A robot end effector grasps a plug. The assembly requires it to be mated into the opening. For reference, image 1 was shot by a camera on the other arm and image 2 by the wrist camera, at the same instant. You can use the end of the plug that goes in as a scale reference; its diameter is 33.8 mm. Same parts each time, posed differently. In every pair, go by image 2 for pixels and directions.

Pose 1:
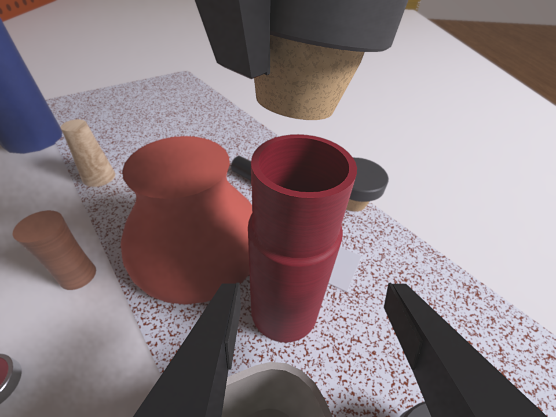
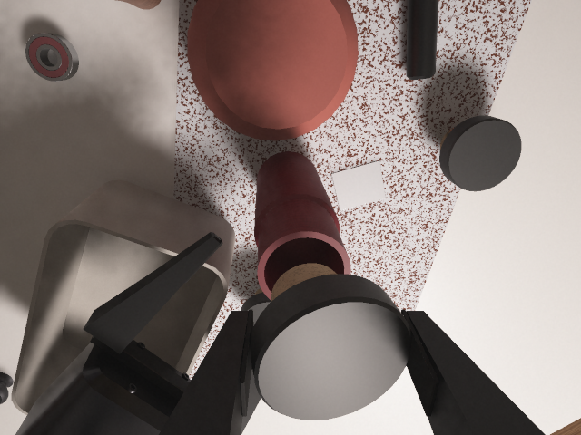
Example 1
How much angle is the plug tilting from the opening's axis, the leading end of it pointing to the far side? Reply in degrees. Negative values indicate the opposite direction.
-2

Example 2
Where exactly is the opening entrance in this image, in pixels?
(304,273)

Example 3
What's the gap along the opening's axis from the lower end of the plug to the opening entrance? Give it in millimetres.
22 mm

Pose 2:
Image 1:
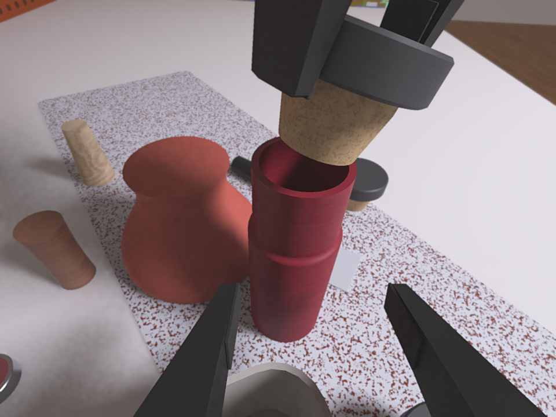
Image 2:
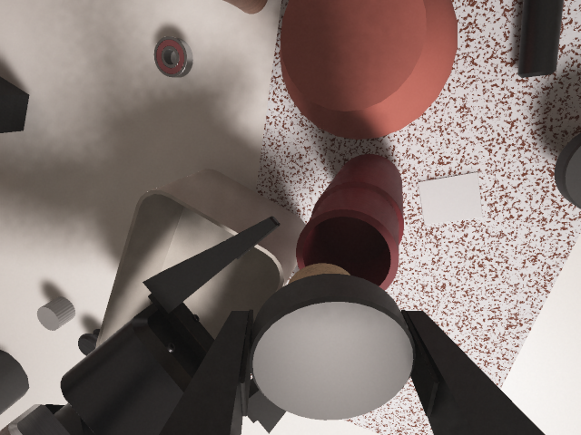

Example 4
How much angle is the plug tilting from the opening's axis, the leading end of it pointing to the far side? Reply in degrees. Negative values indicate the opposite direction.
-1

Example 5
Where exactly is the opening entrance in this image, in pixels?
(345,258)

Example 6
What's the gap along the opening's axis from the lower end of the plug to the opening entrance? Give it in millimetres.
15 mm

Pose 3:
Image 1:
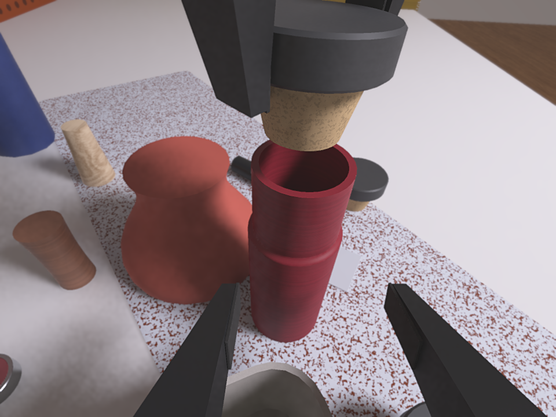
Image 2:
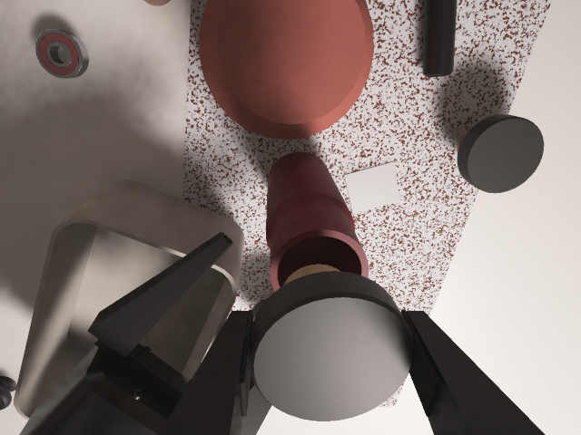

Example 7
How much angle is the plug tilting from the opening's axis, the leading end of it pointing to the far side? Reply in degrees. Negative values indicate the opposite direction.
1

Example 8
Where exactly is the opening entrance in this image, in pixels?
(319,274)

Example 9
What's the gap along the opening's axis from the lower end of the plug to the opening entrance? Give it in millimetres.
15 mm

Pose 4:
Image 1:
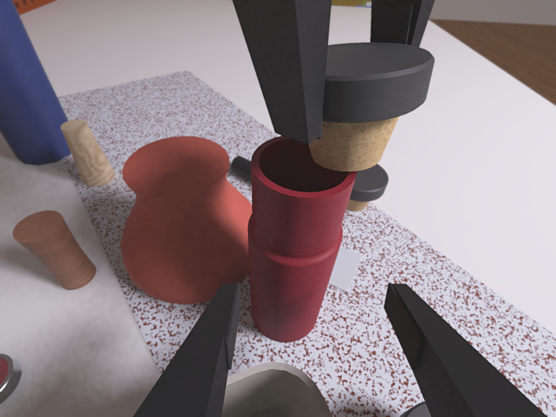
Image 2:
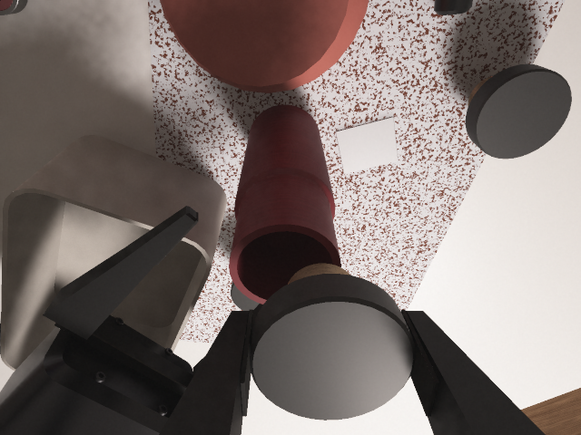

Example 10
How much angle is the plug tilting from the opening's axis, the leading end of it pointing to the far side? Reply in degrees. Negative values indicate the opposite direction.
10

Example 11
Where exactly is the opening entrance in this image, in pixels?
(284,269)

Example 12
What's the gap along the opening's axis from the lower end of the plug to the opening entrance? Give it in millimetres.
2 mm

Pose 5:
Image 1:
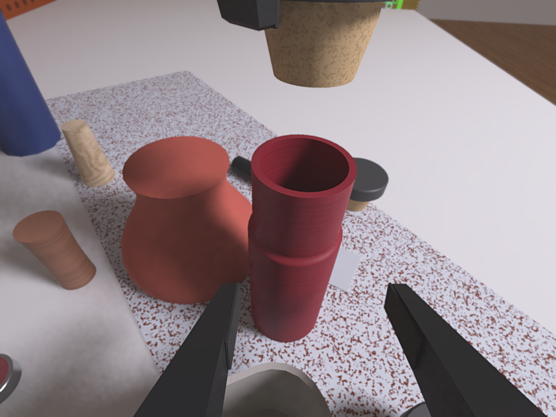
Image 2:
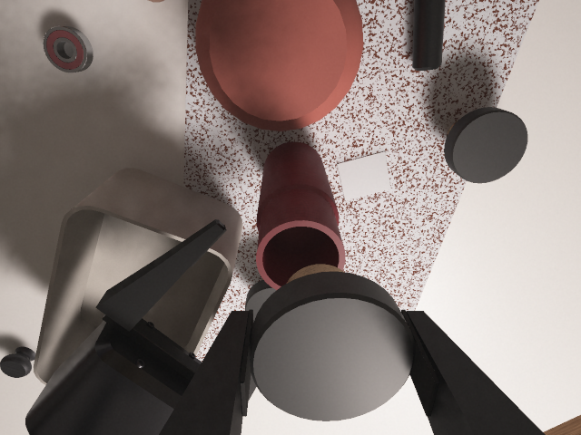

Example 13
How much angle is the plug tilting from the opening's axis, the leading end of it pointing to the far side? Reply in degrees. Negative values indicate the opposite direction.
4

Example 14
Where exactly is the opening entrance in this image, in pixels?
(300,260)

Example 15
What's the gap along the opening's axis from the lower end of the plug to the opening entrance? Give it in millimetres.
30 mm

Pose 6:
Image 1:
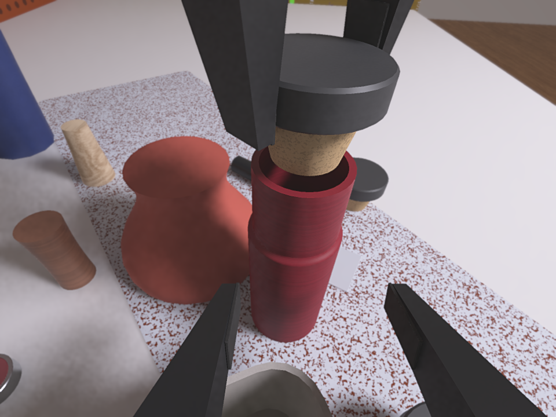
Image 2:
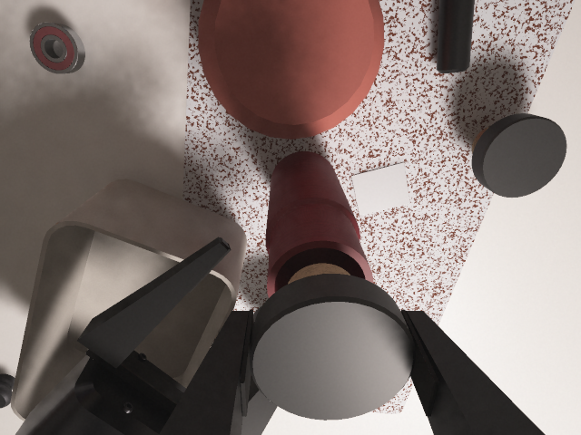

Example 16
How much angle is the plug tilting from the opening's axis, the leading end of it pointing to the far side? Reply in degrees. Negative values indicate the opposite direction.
0

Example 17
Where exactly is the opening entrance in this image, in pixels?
(320,287)

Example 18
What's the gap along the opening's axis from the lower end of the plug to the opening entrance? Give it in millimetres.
4 mm
